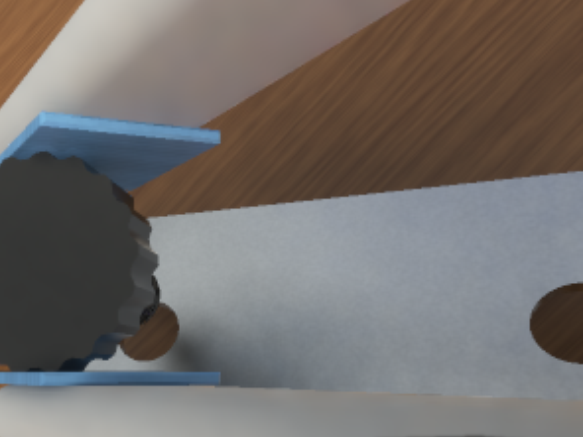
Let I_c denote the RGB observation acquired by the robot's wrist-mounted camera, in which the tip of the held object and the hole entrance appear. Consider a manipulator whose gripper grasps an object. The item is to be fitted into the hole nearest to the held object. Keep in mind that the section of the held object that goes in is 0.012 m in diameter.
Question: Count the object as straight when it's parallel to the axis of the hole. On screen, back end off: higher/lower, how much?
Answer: Lower, 18°
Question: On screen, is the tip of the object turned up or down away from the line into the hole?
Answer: up
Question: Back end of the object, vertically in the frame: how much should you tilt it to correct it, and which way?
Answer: 18°, up
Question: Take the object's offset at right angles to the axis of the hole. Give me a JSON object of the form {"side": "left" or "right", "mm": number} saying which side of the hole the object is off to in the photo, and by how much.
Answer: {"side": "right", "mm": 1.6}
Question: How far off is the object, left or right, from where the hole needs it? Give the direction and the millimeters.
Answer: 1.6 mm right
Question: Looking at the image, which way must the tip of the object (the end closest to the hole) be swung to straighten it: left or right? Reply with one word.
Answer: right
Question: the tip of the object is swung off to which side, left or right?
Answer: left
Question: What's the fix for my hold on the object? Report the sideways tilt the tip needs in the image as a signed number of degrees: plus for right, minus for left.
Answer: 3°
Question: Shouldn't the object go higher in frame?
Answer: No
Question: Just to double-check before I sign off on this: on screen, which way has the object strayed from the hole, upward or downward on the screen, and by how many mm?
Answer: Upward, 1.8 mm
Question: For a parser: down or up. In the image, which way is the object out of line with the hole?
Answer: up
